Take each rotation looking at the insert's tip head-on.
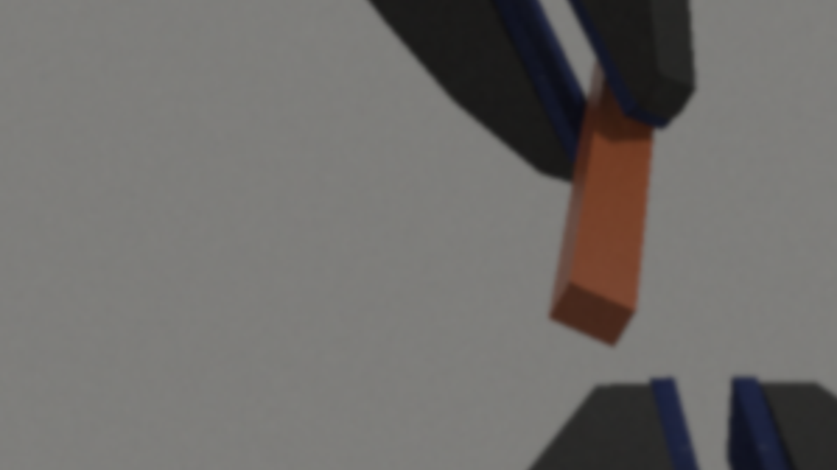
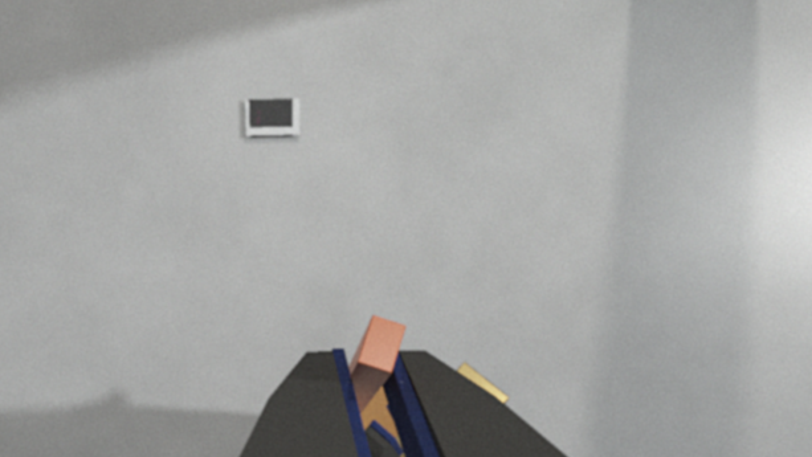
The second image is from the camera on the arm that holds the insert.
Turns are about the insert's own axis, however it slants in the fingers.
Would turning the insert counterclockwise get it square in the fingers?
No
